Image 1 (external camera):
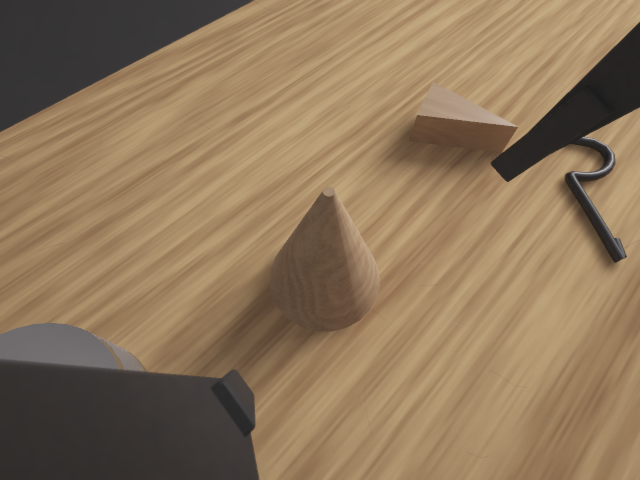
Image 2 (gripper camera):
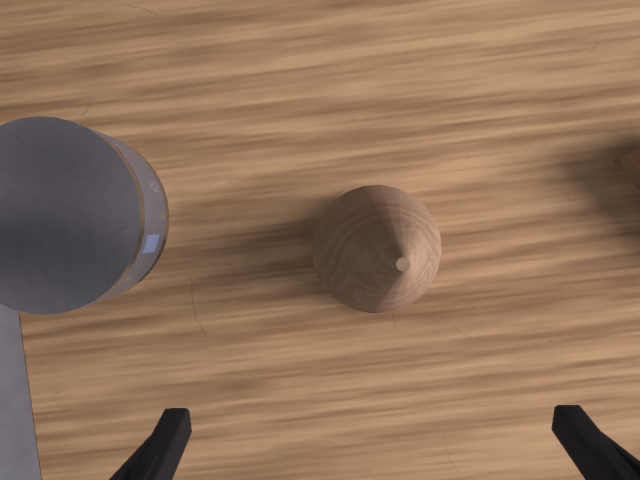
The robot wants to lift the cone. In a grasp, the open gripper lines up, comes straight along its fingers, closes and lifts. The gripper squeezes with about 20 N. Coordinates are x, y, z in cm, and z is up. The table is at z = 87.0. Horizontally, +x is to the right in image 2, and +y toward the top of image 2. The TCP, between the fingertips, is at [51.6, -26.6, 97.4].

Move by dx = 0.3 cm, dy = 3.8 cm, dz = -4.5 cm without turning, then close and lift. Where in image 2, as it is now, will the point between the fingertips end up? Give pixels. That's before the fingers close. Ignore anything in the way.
[369, 265]

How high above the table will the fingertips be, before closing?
5.9 cm

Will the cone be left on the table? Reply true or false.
false

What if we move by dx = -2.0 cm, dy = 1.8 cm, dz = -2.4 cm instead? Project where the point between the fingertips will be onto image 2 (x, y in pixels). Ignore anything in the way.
[301, 332]
